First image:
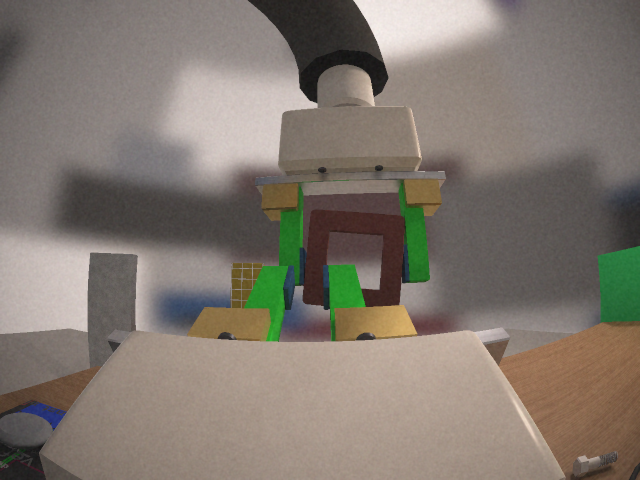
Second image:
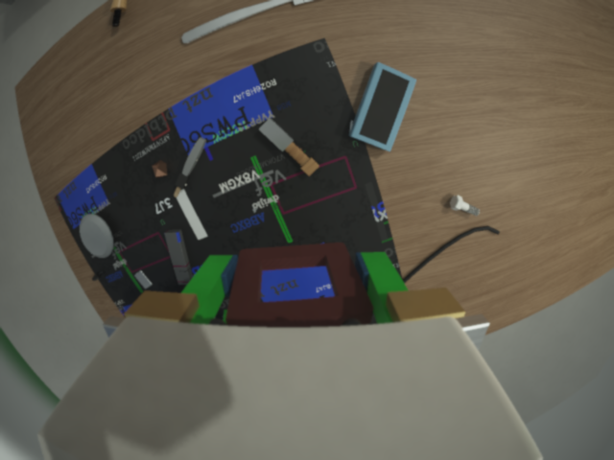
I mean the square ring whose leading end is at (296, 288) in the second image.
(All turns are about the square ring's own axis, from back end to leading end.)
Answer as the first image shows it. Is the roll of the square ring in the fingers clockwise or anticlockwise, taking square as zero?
clockwise
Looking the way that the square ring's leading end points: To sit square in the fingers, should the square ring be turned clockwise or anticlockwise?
clockwise
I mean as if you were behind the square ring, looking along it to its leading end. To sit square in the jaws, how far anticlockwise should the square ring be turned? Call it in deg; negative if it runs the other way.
-6.0
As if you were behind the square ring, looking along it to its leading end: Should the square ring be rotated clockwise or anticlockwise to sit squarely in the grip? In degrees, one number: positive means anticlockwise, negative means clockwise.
-6.0
